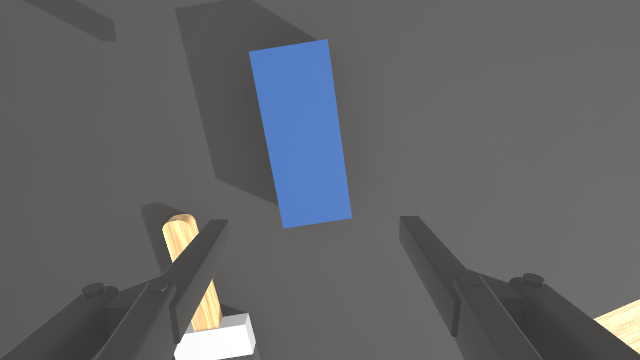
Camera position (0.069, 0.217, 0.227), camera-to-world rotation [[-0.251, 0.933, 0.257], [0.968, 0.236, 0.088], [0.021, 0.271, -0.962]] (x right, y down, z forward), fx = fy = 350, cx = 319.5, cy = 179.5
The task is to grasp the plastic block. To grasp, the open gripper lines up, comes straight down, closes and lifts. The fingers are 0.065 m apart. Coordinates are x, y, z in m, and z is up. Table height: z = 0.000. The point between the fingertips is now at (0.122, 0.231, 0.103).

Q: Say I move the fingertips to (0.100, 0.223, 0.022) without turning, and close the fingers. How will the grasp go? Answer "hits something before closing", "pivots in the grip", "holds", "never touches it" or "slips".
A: holds

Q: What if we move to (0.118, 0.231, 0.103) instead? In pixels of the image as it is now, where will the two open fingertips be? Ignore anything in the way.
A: (231, 222) and (402, 219)
